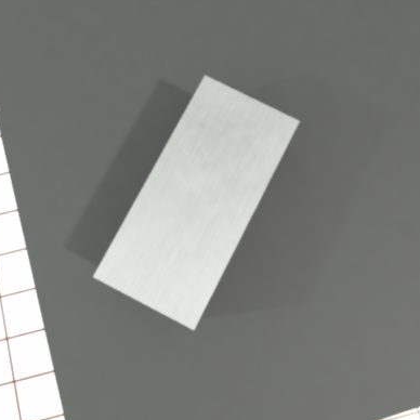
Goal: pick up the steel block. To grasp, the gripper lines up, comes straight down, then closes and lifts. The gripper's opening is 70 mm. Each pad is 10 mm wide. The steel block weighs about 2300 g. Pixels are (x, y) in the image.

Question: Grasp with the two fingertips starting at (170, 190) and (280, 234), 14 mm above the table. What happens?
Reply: A finger hits the steel block on the way in.
